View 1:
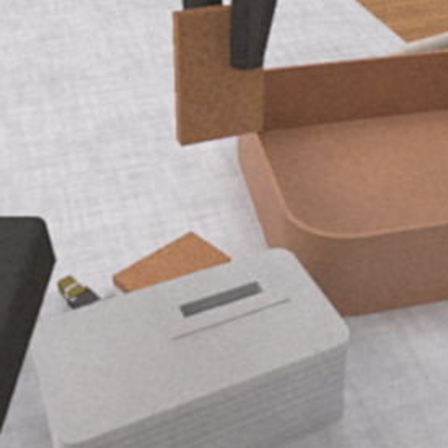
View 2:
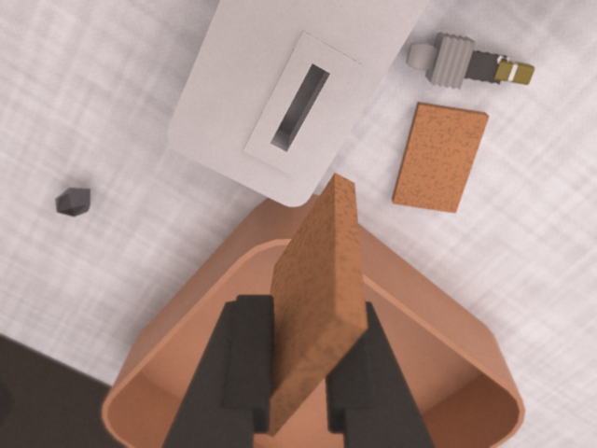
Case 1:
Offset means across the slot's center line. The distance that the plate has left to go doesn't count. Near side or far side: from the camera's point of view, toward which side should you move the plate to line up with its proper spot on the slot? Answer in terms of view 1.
Near side
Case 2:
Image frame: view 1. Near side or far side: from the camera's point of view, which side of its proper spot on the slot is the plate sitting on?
Far side
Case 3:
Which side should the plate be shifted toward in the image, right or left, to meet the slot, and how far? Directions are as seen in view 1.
Left, 1.9 mm
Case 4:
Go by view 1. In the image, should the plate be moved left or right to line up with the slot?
Left
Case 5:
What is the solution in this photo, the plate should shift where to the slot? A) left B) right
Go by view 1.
A
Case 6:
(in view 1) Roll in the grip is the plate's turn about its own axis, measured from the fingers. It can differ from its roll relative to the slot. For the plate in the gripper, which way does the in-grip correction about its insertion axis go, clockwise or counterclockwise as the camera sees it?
counterclockwise
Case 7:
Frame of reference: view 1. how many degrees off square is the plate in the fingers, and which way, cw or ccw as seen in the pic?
28° cw
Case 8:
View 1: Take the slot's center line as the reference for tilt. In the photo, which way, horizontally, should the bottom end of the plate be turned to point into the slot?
Right
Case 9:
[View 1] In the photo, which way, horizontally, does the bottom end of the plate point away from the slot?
Left
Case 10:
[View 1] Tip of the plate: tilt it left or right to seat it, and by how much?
Right by 2°
